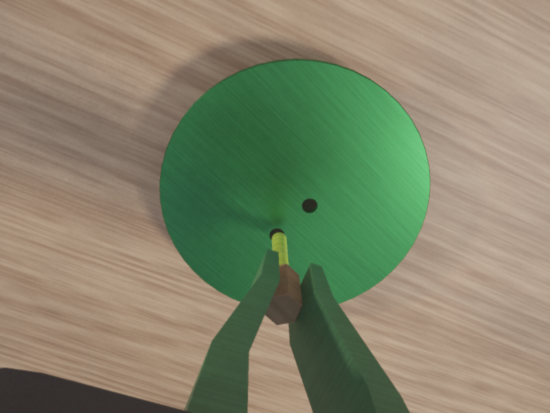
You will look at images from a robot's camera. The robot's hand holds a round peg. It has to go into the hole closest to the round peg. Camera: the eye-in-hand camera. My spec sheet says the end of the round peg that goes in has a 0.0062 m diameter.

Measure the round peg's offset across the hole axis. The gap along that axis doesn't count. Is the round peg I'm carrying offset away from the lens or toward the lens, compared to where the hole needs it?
It's offset toward the lens.

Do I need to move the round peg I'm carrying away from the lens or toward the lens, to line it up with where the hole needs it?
I need to move it away from the lens.

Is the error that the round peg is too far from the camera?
No

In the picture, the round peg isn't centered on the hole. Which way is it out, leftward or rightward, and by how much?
Rightward, 1 mm

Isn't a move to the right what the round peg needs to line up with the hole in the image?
No
